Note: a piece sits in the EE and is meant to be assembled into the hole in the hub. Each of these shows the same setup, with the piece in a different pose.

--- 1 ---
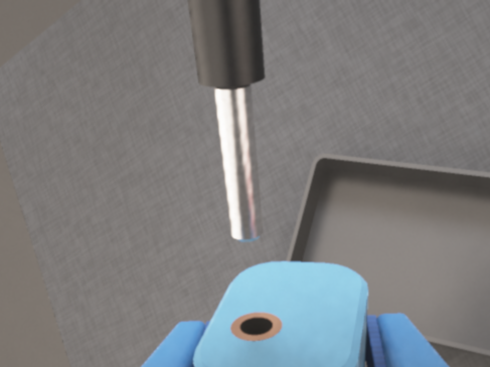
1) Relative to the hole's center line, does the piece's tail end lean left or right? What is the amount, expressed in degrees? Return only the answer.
0 deg
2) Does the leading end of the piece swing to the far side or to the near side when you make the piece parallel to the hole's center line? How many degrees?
0 deg
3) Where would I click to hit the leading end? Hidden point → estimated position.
[247, 237]
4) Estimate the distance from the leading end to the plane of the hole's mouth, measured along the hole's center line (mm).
13.3 mm

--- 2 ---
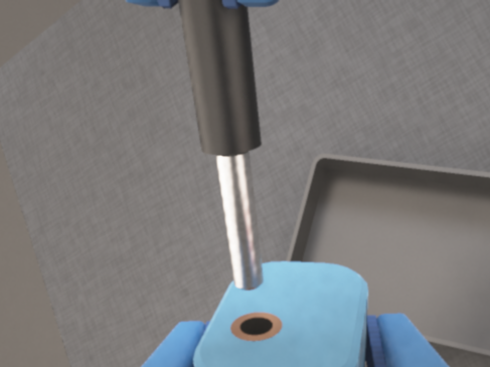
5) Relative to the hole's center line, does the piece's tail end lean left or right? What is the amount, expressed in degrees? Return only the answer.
Left, 1 deg
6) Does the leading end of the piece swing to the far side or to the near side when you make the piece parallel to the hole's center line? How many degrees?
Far side, 4 deg
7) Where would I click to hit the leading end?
[249, 285]
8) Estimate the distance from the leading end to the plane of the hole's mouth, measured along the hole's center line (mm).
5.8 mm

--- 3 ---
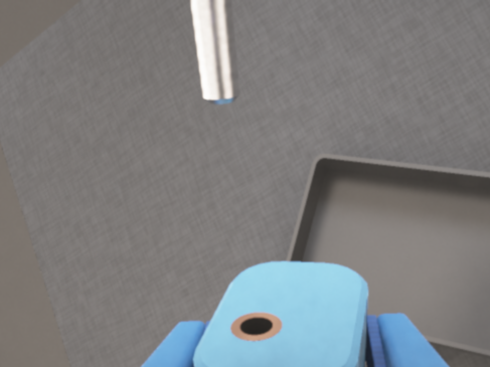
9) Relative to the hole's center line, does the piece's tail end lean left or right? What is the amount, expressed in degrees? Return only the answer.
0 deg
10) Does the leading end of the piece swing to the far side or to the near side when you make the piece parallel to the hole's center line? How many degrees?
0 deg
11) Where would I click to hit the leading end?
[222, 100]
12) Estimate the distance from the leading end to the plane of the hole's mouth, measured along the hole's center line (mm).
29.6 mm

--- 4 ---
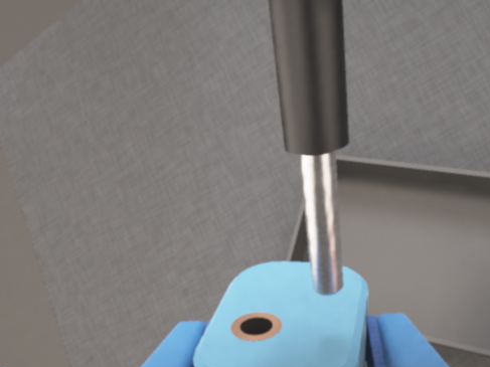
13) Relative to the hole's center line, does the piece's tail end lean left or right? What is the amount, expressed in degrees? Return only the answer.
Left, 3 deg
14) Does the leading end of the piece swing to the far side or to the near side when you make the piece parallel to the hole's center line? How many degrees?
Far side, 2 deg
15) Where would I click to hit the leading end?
[328, 290]
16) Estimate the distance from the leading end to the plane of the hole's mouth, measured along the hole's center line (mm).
6.7 mm

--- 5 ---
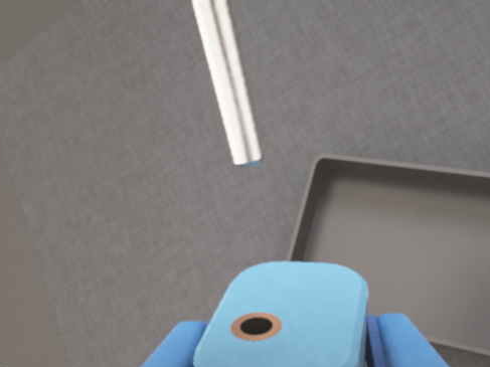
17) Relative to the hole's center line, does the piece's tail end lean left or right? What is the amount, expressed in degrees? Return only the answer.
Left, 9 deg
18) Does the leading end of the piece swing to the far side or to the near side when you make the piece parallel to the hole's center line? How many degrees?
Far side, 7 deg
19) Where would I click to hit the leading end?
[251, 163]
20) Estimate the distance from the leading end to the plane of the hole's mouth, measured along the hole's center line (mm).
21.8 mm

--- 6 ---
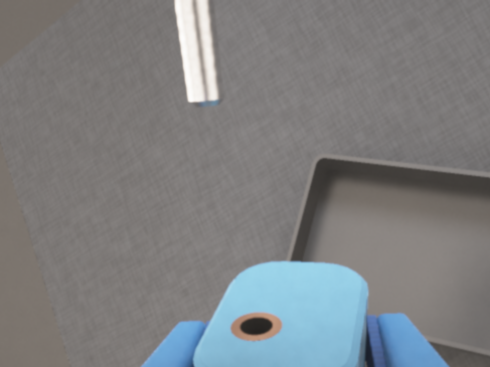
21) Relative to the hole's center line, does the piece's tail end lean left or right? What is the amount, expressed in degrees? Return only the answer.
0 deg
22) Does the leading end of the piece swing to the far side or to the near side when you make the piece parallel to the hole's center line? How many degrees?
Far side, 9 deg
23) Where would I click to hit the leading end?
[207, 105]
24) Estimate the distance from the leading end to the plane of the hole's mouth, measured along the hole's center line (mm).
28.8 mm

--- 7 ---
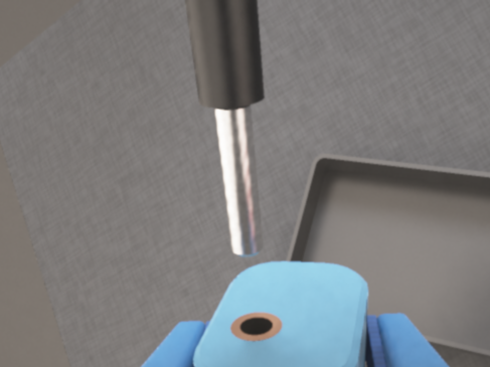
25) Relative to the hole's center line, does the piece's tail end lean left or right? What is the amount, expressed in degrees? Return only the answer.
0 deg
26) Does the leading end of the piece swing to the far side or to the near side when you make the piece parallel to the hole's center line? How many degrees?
0 deg
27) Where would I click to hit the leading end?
[247, 252]
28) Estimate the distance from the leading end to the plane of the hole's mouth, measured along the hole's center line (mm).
11.4 mm
